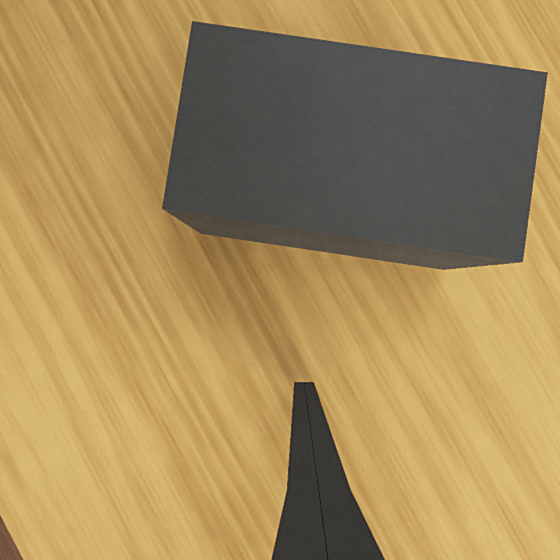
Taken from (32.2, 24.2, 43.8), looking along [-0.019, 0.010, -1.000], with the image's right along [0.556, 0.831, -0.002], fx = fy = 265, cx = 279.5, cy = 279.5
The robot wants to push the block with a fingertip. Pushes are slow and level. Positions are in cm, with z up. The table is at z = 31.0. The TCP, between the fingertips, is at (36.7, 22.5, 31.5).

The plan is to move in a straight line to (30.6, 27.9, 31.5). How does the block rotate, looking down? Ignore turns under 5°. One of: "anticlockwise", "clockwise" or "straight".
straight
